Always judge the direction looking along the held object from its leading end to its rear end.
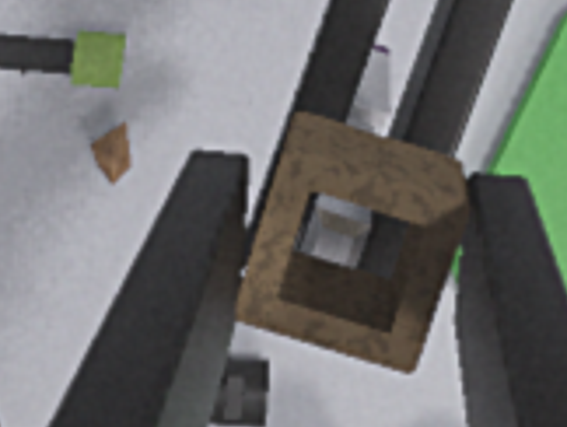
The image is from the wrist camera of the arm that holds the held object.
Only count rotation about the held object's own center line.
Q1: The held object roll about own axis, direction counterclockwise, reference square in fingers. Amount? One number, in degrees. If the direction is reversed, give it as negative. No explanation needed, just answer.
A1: 13
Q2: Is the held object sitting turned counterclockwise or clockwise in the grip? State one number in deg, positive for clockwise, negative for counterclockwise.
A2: -13
